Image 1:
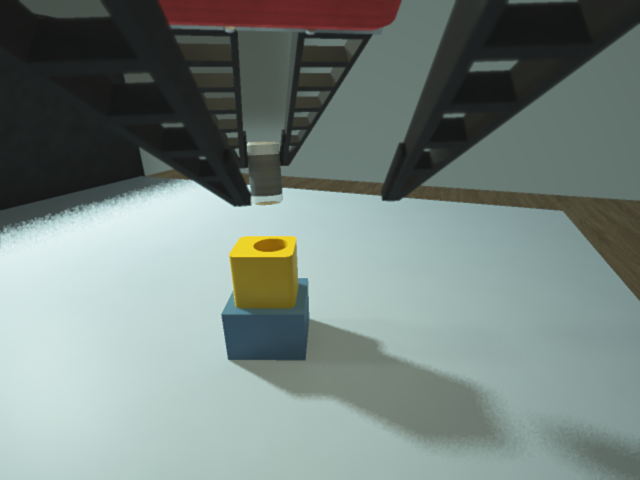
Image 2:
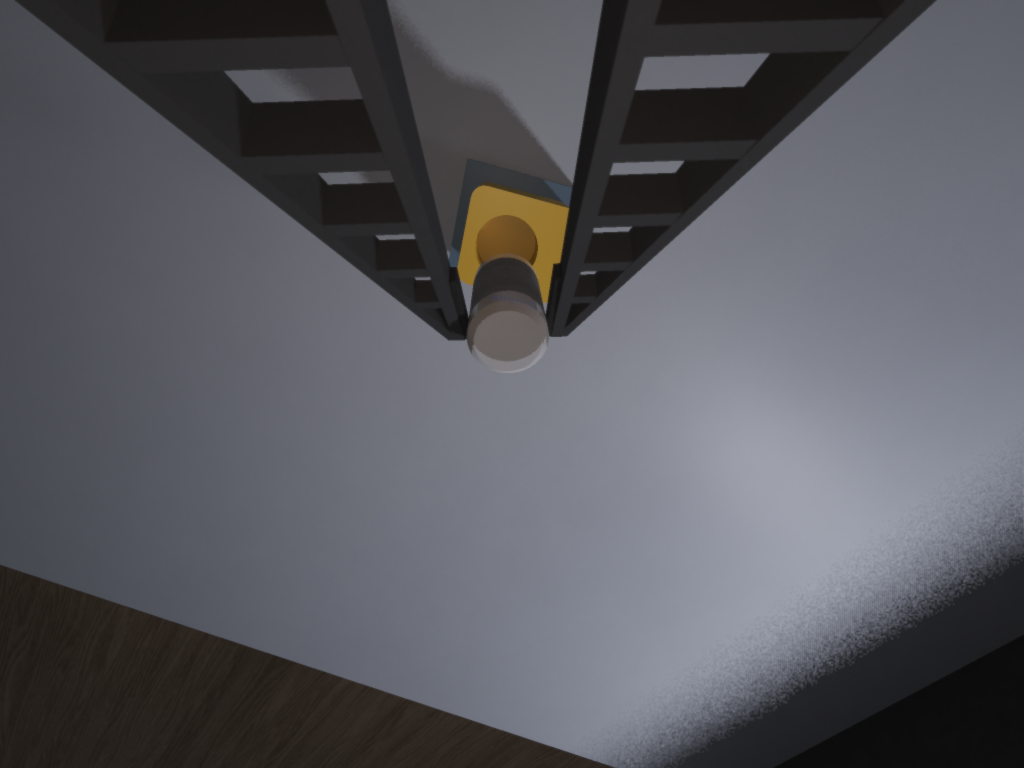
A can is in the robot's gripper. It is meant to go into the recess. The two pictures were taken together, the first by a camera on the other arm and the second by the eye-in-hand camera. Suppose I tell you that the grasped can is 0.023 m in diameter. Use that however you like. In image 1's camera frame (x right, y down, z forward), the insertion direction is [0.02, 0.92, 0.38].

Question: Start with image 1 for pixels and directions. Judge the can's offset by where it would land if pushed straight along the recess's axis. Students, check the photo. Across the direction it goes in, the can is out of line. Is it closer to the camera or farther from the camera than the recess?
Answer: Farther

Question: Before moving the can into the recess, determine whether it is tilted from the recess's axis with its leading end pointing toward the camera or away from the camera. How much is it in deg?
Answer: Toward, 8°

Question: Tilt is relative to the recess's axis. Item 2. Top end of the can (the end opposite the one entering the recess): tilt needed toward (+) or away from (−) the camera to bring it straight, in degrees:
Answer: 8°
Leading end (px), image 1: (267, 203)
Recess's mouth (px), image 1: (270, 244)
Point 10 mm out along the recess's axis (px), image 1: (269, 232)
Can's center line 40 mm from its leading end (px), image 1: (262, 147)
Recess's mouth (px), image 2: (506, 248)
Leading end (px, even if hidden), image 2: (505, 283)
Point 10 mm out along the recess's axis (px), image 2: (506, 253)
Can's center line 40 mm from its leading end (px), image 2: (507, 336)
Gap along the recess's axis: 30.7 mm
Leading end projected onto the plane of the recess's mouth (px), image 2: (505, 265)
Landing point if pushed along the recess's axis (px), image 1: (270, 241)

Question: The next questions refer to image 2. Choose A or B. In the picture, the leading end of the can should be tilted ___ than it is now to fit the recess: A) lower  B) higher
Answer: A

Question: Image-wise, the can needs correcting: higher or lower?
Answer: Higher

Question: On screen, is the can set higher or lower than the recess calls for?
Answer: lower
